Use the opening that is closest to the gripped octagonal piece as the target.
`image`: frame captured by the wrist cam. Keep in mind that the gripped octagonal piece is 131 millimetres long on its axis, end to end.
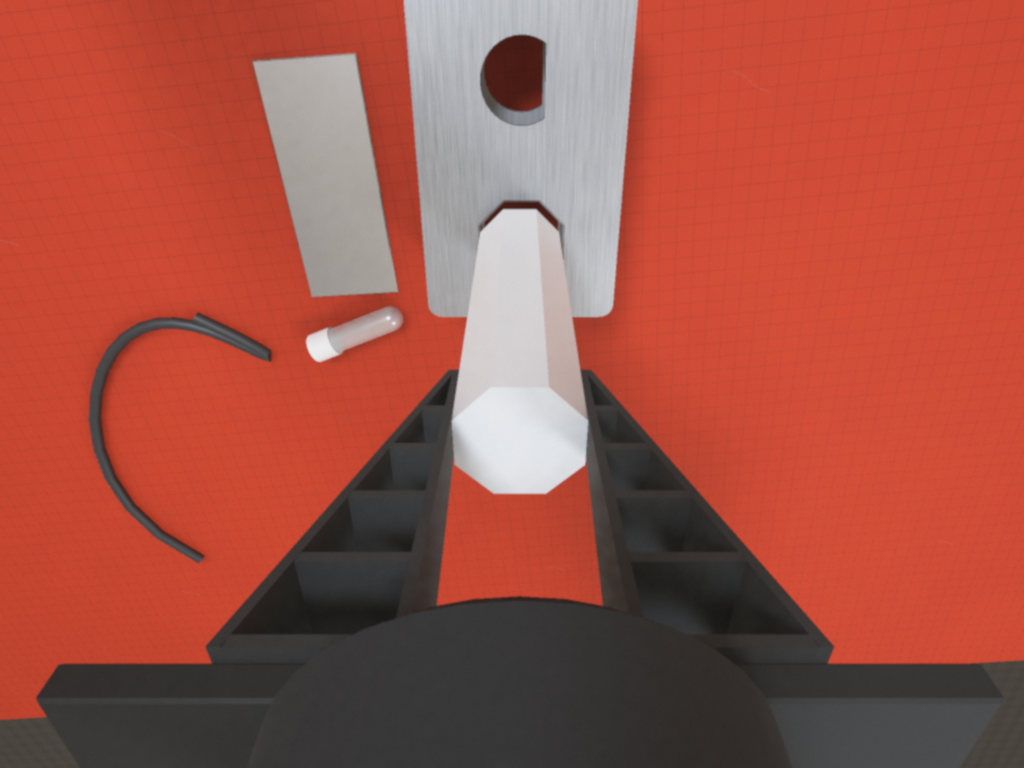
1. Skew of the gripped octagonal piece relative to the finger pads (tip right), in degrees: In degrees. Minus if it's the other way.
0
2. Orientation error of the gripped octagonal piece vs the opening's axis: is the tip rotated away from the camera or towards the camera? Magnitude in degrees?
1 degree towards
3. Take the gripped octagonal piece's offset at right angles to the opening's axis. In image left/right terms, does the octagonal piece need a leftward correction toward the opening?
No
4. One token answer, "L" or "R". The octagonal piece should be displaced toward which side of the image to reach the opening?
R
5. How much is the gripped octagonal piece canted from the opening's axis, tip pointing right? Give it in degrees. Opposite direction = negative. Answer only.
0
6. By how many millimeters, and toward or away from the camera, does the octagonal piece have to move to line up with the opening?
0.7 mm away from the camera.
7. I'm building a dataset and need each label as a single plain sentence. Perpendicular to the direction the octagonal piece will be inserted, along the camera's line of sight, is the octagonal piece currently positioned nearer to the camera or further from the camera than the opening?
It is positioned nearer to the camera.
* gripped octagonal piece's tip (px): [519, 247]
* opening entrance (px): [521, 242]
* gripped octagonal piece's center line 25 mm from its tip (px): [519, 271]
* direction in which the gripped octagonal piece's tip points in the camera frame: [0.00, -0.53, 0.85]
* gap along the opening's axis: 8.0 mm
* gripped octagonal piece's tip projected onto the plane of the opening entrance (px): [519, 241]
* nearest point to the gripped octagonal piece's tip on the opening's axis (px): [521, 249]
